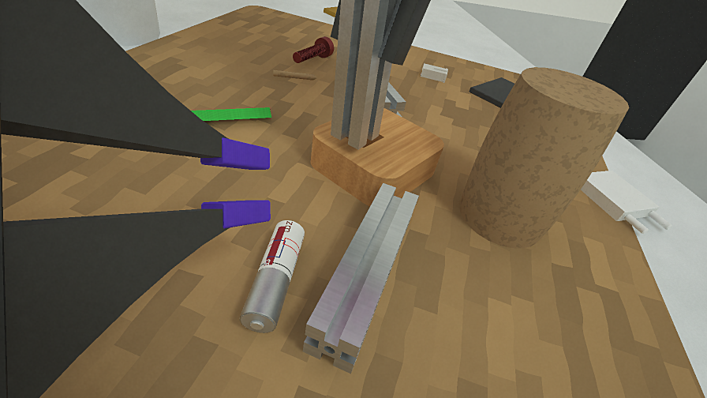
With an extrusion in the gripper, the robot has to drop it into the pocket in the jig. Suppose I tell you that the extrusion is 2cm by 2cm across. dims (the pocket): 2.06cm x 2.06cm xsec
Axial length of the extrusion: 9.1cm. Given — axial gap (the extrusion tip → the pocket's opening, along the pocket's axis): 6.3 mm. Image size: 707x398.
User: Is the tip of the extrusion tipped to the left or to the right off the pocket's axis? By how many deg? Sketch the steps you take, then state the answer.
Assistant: Tip at (354, 135)
50 mm back along its center line: (366, 48)
If it were straight, that would be at (370, 47)
The difference has a component of 4.2 px to the left
At about 2.05 px/mm, that's 4.2 / 2.05 = 2.0 mm
Its rear end leans asin(2.0 / 50) = 2° that way, so its tip points to the right
=> 2° right
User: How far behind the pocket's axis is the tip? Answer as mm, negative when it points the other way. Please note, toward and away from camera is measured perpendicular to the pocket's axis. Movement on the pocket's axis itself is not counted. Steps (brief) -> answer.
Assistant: Tip at (354, 135), pocket at (361, 134)
Gap along the axis ≈ 6.3 mm
Pushed straight in, it lands at (353, 144)
Its miss has a component of 11.2 px toward the viewer
Scale that way ≈ 0.87 px/mm
Offset = 11.2 / 0.87 = 12.9 mm
=> -12.9
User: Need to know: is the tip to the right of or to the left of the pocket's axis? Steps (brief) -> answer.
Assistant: Tip at (354, 135), pocket at (361, 134)
Gap along the axis ≈ 6.3 mm
Pushed straight in, it lands at (353, 144)
Its miss has a component of 6.3 px to the left
Scale that way ≈ 1.66 px/mm
Offset = 6.3 / 1.66 = 3.8 mm
=> left
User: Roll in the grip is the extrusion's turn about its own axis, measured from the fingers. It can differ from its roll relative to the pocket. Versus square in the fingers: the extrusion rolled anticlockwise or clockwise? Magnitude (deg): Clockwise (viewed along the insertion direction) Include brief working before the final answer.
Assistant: Across its tip, its midline runs from (341, 128) to (368, 142)
Square in the fingers, that would run from (341, 128) to (368, 142)
So it's rolled about 0°
=> 0°
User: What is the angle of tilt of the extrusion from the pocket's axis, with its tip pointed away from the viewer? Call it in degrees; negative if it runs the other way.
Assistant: 3
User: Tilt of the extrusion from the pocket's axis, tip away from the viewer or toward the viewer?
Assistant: away
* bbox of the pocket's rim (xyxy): [338, 122, 384, 148]
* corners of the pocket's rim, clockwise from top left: (338, 132), (359, 122), (384, 137), (363, 148)
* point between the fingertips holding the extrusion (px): (365, 50)
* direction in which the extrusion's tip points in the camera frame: [-0.11, 0.73, 0.68]
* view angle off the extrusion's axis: 57°
